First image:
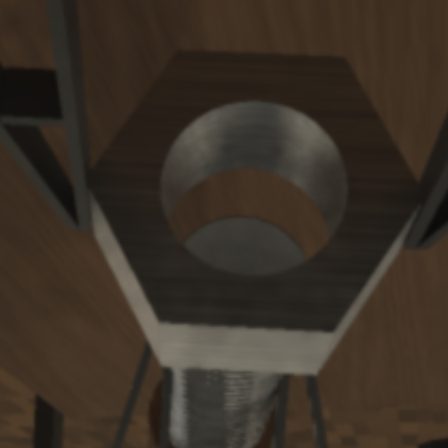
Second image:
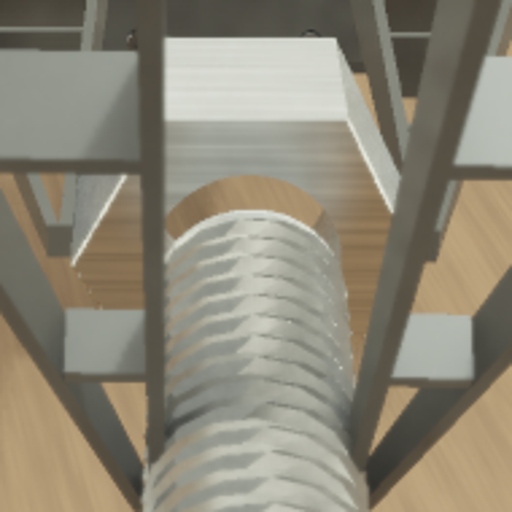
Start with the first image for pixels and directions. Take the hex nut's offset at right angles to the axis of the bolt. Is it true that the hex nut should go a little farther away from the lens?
No

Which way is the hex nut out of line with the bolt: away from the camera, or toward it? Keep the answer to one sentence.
It is out of line away from the camera.

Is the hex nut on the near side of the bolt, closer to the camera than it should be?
No
